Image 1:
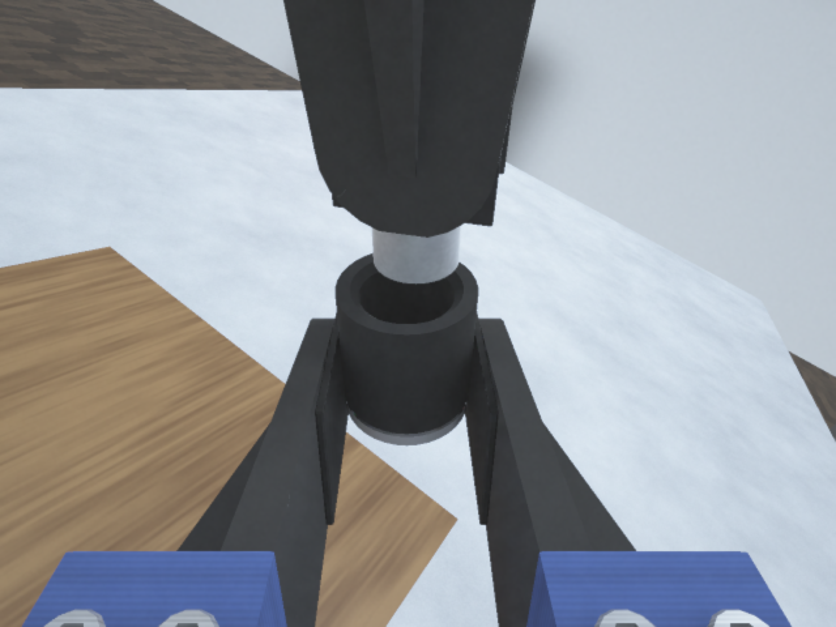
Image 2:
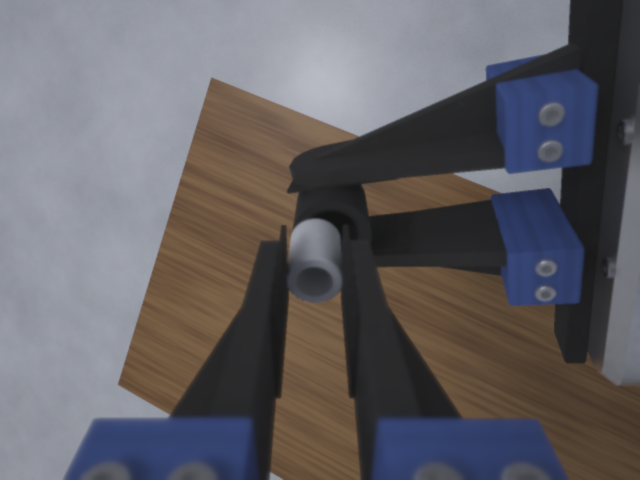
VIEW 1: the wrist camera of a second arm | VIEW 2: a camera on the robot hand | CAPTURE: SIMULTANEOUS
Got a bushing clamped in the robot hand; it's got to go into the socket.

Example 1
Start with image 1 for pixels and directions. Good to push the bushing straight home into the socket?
No. Shift the bushing 1 mm left and 4 mm toward the camera. Then guide it straight in.
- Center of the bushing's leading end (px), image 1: (416,257)
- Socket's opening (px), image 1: (406,287)
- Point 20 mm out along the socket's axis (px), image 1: (406,157)
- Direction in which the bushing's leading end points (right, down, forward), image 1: [0.02, 0.77, 0.64]
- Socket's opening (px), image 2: (331,237)
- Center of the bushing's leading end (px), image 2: (315,240)
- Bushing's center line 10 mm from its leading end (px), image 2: (315,262)
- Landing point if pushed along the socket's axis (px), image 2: (315,235)
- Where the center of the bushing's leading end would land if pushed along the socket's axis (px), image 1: (416,271)
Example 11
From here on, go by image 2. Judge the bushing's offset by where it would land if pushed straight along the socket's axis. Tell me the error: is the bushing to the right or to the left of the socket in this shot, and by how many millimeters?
To the left, 4 millimeters
